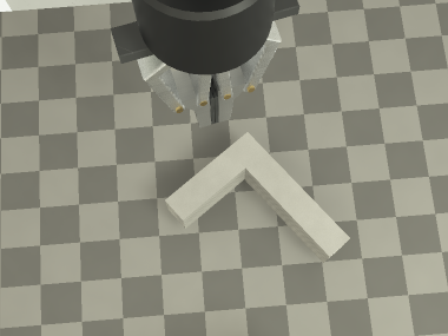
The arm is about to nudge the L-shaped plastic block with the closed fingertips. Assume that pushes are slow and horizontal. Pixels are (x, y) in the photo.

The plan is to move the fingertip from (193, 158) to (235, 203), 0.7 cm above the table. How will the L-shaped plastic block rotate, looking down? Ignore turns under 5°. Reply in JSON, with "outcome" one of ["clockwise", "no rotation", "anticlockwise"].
{"outcome": "anticlockwise"}
